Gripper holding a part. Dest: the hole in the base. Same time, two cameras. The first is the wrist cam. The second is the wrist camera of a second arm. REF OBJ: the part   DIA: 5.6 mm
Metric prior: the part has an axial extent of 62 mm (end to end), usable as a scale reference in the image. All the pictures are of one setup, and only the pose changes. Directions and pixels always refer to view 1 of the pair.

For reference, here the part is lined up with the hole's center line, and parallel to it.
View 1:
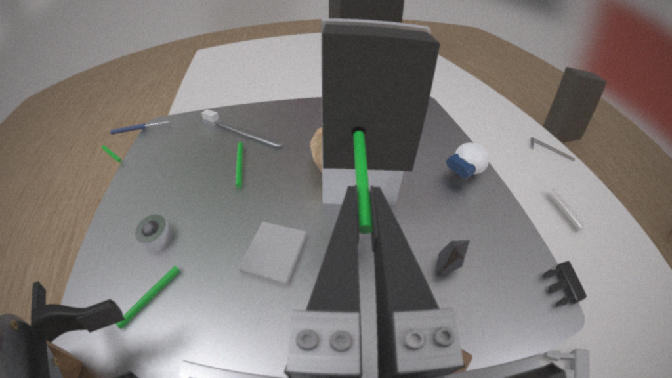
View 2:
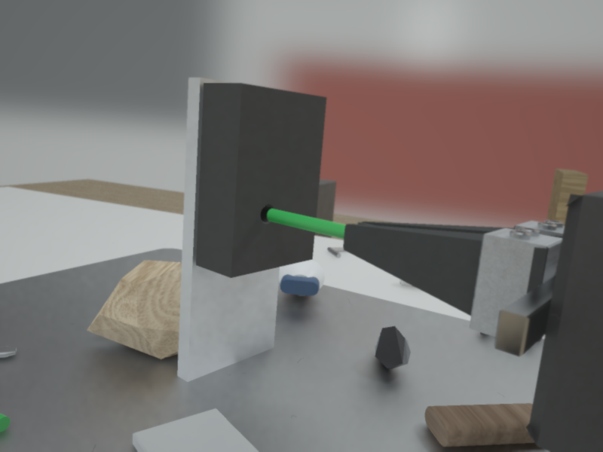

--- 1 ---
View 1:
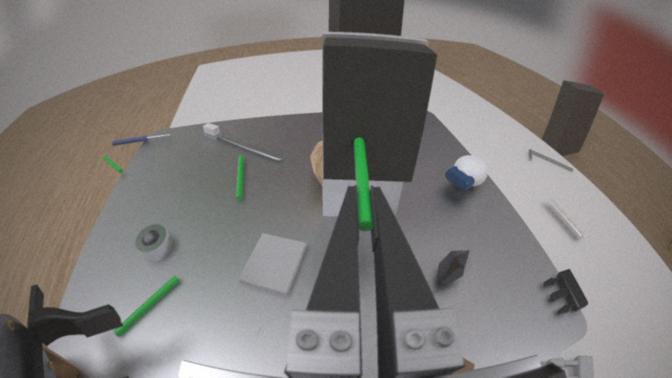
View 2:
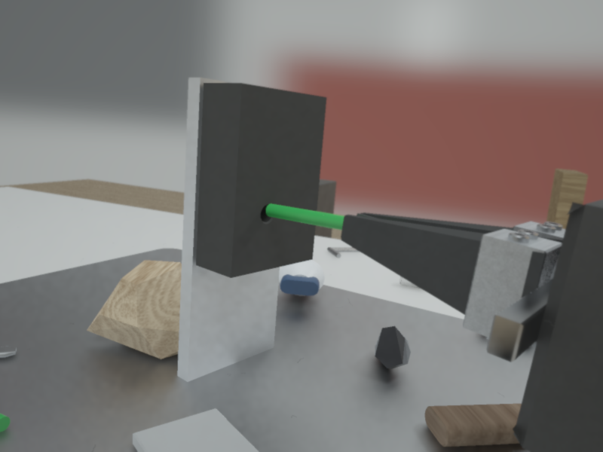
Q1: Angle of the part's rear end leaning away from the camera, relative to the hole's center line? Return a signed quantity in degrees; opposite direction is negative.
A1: -2
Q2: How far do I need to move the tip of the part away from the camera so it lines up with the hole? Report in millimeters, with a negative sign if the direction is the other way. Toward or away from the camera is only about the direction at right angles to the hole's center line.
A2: +2.0
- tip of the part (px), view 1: (359,142)
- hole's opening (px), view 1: (358,143)
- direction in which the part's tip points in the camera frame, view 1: [0.03, -0.62, 0.78]
